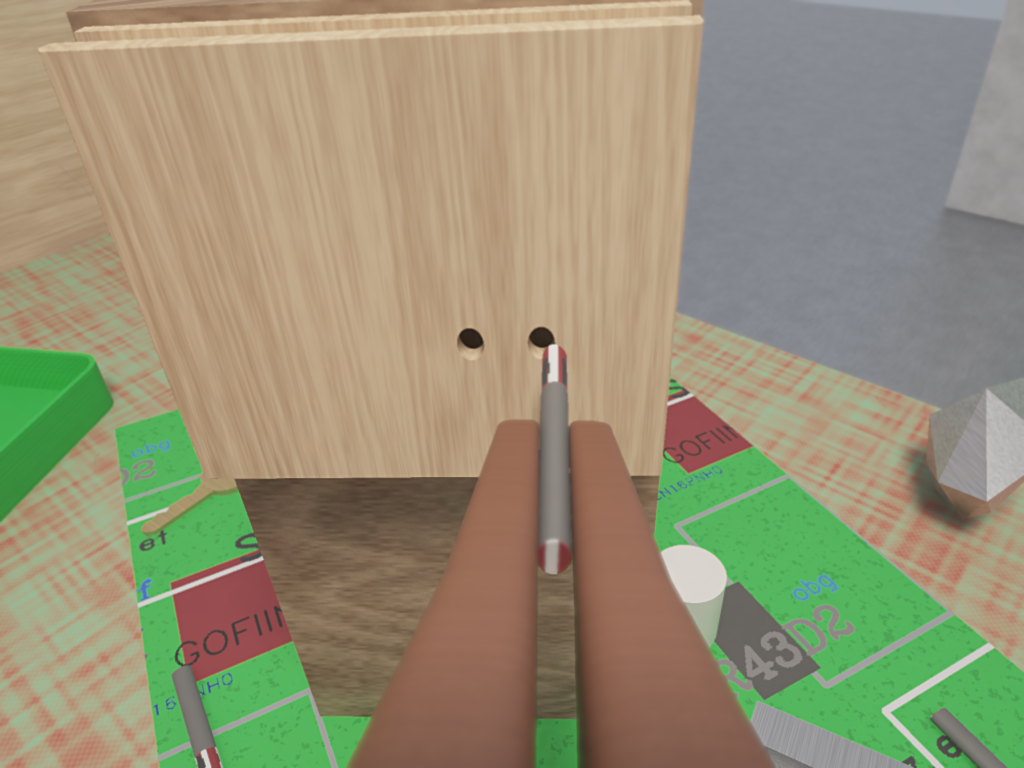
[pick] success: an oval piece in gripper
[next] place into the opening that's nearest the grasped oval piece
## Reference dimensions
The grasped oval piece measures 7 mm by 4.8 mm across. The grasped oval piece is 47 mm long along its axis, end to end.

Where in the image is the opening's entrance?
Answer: [541, 342]

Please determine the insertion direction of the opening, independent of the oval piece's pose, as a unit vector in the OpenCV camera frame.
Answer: [0.04, -0.60, 0.80]

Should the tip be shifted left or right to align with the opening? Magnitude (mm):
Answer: left, 2.5 mm

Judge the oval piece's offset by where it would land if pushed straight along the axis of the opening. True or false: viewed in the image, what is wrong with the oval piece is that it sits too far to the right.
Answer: True

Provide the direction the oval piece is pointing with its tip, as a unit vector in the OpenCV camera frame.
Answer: [0.05, -0.60, 0.80]

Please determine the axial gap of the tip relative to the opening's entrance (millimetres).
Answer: 5.8 mm

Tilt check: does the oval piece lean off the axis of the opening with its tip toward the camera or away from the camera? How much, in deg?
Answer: 0°

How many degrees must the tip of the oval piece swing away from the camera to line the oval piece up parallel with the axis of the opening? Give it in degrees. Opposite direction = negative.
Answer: 0

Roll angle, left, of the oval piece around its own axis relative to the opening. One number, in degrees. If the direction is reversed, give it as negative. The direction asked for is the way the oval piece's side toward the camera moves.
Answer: -2

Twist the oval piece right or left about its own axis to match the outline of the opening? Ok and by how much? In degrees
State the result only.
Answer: left, 2°

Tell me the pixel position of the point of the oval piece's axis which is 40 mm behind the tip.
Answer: [554, 519]

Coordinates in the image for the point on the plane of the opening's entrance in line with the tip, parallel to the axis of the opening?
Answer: [554, 342]

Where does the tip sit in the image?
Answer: [554, 360]

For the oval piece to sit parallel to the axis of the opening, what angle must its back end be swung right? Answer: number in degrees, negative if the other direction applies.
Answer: 0

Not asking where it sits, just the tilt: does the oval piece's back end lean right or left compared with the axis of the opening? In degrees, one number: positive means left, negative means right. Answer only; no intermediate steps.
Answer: 0
